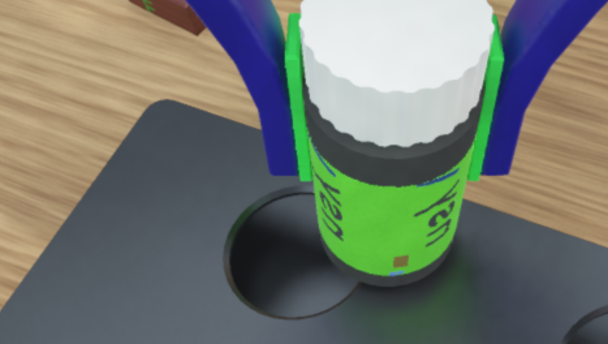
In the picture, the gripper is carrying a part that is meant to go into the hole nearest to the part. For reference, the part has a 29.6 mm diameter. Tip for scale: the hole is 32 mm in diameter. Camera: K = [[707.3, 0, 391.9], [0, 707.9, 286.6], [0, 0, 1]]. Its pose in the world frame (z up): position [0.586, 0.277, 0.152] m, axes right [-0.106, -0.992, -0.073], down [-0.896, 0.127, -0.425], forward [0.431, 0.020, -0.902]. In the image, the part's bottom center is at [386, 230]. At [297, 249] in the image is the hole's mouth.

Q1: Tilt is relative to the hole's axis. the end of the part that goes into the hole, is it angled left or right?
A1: left

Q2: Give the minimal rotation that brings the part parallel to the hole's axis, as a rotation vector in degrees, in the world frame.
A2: [-6, 0, 0]
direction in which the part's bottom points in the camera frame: [-0.03, 0.43, 0.90]

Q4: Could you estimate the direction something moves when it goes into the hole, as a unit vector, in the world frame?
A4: [0.00, 0.00, -1.00]
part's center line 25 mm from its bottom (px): [390, 164]

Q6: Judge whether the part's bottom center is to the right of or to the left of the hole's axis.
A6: right
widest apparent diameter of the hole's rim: 142 px
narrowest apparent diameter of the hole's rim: 122 px
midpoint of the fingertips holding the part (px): [389, 160]
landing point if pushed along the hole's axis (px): [387, 234]
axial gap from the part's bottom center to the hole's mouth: 1.9 mm
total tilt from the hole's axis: 6°
